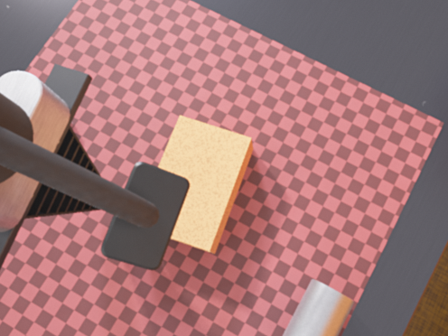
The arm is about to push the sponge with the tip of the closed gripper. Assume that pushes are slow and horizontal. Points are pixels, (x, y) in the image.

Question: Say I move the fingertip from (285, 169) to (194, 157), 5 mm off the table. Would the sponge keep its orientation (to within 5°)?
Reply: No
